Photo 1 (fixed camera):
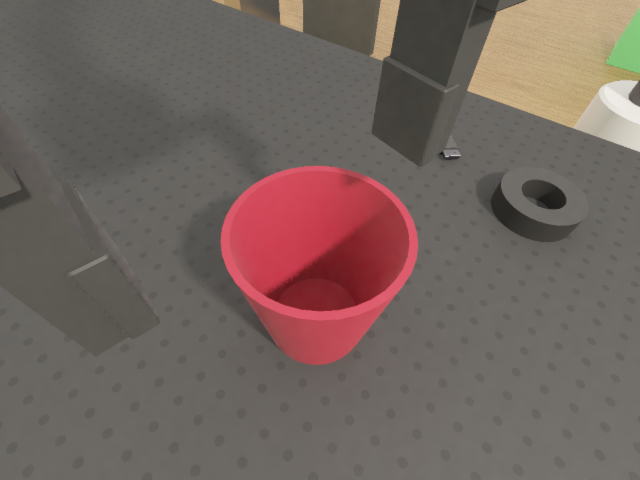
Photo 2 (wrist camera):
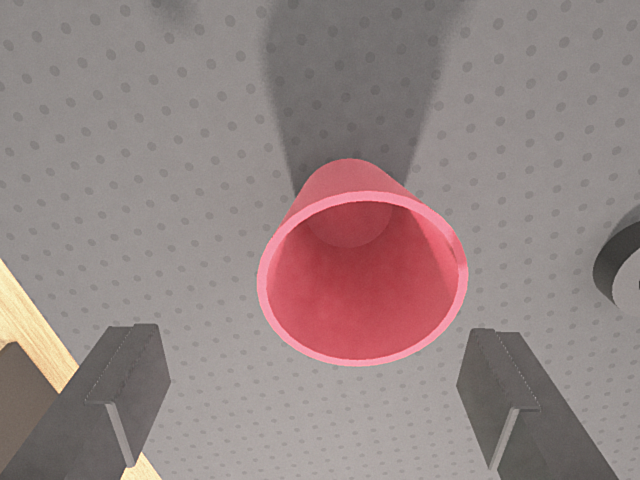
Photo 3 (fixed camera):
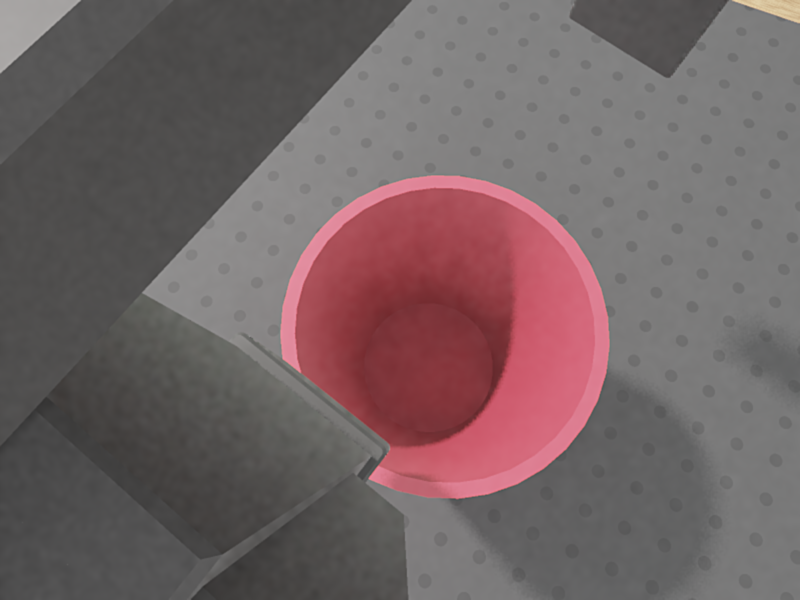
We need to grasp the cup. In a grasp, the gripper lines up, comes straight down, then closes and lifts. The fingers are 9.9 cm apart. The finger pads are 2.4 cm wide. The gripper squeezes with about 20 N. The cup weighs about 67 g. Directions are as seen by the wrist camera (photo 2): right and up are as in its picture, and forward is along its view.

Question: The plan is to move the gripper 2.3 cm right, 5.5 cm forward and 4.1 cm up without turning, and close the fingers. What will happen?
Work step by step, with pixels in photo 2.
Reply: Open fingertips: (260, 233) and (467, 236)
Their height above the table: 4.8 cm
Way in: clear.
The fingers overlap it by 3.7 cm from their tips.
Width at the pads: 8.0 cm
Once gripped, the pads press on it about 10° from head-on.
Weight: about 67 g
Center of mass: (353, 237), 0.6 cm horizontally from the middle of where it's gripped
The pads can hold that.
Answer: It's held firmly, and lifts cleanly.

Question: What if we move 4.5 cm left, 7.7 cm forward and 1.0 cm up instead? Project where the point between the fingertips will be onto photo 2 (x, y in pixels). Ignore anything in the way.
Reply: (232, 293)

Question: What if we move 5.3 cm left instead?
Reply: (155, 356)

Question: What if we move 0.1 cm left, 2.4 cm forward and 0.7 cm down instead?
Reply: (312, 354)

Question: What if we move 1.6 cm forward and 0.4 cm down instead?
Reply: (315, 352)

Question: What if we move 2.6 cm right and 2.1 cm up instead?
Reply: (393, 294)

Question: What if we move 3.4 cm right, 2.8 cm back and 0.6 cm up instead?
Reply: (444, 367)

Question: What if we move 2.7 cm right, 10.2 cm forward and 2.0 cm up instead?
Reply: (362, 271)

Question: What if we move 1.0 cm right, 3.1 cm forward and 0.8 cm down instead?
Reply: (340, 352)
